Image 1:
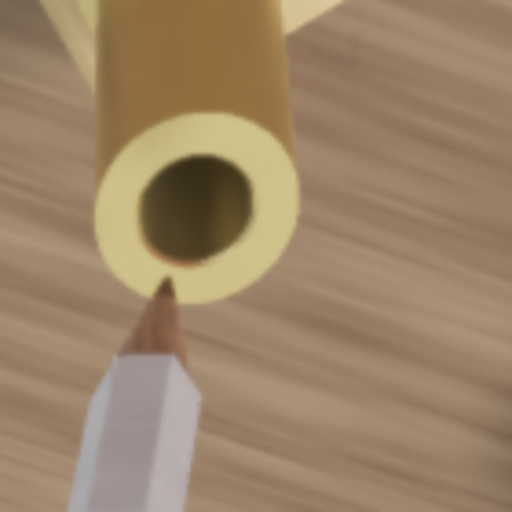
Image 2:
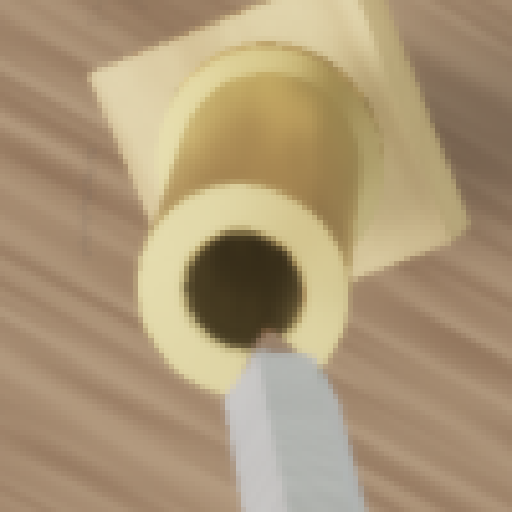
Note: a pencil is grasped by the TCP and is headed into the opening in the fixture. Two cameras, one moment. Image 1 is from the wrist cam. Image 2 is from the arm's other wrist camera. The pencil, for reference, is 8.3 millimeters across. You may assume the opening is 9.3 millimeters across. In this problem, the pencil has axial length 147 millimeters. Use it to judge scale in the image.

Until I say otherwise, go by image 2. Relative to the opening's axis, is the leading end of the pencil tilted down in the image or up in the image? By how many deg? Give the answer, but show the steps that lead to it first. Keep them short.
Leading end at (268, 332)
30 mm back along its center line: (294, 461)
If it were straight, that would be at (247, 448)
The difference has a component of 14.8 px down in the image
At about 14.34 px/mm, that's 14.8 / 14.34 = 1.0 mm
Its tail end leans asin(1.0 / 30) = 2° that way, so its leading end points up in the image
Final answer: 2° up

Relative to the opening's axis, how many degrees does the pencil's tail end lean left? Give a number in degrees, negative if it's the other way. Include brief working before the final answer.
Leading end at (268, 332)
30 mm back along its center line: (294, 461)
If it were straight, that would be at (247, 448)
The difference has a component of 46.3 px right
At about 14.55 px/mm, that's 46.3 / 14.55 = 3.2 mm
Its tail end leans asin(3.2 / 30) = 6° that way, so its leading end points left
Final answer: -6

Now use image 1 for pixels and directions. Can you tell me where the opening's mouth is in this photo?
(195, 211)

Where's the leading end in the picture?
(167, 280)

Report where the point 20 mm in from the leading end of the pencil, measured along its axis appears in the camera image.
(141, 420)

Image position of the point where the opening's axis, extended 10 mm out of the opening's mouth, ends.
(198, 276)

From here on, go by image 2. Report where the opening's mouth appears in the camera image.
(243, 292)

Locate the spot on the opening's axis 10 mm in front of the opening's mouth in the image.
(236, 325)

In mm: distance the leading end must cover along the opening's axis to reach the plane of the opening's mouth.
10.3 mm

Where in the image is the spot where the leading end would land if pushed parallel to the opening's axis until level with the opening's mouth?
(274, 298)

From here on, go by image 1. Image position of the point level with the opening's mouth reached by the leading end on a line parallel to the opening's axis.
(165, 212)
